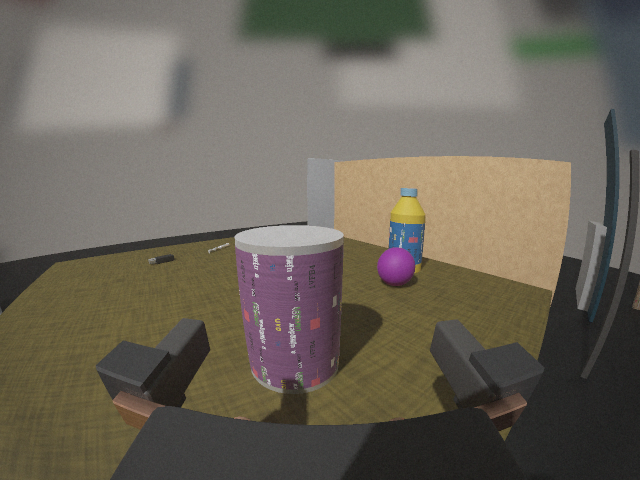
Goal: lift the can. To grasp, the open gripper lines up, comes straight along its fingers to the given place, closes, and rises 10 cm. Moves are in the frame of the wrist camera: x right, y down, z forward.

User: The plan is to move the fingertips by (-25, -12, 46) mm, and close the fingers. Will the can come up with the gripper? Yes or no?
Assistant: No

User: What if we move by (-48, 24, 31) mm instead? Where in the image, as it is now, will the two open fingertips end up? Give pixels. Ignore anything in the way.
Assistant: (164, 345) and (319, 361)

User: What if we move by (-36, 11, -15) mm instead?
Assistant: (129, 357) and (351, 384)

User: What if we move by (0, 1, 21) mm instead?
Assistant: (224, 323) and (415, 324)

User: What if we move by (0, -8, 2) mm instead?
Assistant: (208, 316) and (431, 317)
